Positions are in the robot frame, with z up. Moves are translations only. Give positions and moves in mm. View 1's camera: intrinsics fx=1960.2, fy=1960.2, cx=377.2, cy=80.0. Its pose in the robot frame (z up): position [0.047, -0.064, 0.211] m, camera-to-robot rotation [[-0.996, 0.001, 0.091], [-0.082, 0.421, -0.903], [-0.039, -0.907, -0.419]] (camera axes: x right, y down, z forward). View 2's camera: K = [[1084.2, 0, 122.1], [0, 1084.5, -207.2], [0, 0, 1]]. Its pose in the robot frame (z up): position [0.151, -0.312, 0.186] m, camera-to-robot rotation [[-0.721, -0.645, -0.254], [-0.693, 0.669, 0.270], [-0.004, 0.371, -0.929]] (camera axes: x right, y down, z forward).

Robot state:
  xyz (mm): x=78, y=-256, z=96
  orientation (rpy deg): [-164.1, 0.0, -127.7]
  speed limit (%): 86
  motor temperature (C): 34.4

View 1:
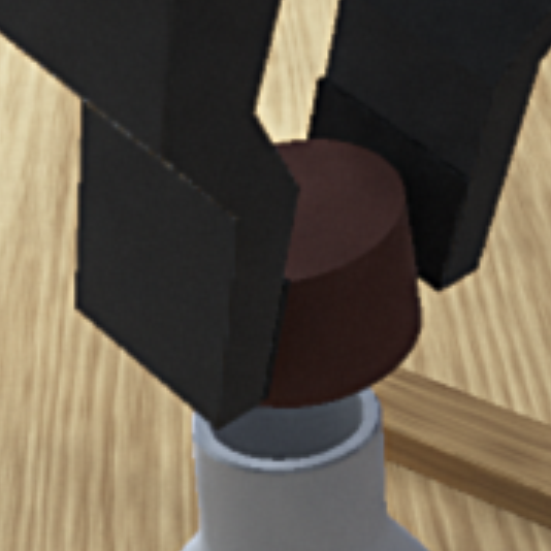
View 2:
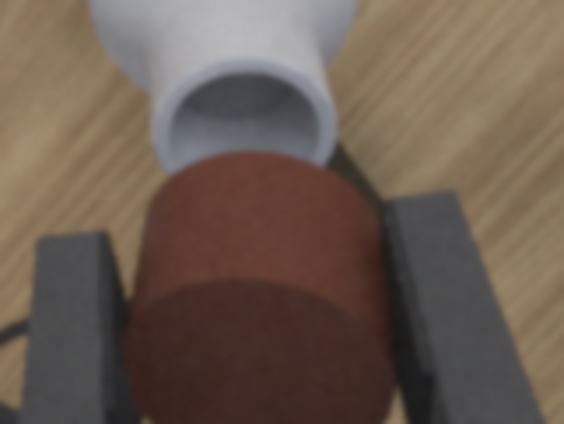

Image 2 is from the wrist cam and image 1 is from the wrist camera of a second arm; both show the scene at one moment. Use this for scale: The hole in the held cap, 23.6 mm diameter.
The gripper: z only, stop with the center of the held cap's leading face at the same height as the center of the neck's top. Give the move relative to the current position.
x=0, y=0, z=-13
